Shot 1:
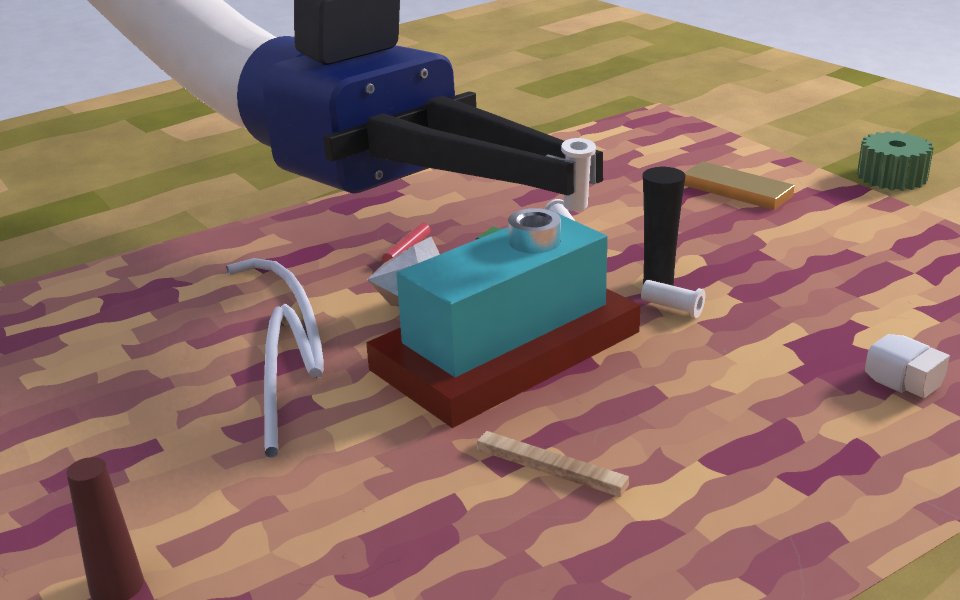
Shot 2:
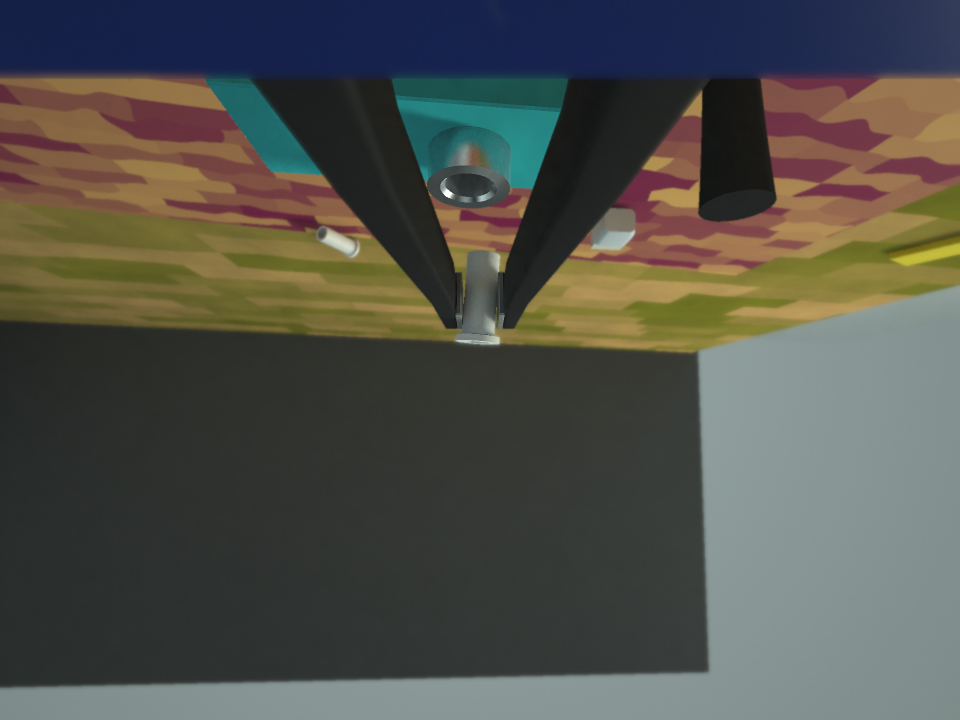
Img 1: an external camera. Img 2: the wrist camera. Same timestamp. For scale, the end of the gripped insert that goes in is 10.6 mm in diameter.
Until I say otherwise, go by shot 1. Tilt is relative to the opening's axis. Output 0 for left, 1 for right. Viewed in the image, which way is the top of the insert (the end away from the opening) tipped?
1
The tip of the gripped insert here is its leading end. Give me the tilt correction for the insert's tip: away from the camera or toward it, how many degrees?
Toward the camera, 5°
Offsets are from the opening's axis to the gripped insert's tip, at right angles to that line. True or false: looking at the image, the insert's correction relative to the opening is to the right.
False
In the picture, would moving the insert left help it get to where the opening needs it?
Yes
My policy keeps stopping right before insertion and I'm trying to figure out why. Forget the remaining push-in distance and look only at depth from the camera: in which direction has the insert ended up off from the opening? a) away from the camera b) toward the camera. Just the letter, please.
b
